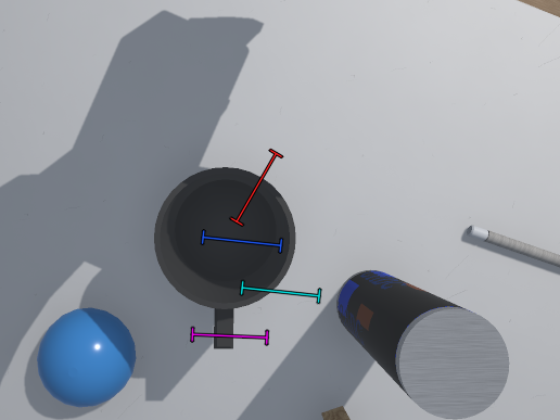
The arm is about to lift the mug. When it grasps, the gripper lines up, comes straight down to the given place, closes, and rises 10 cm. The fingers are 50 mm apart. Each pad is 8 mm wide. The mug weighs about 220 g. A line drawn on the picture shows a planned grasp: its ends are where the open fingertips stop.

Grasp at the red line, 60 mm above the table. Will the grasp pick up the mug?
Yes.
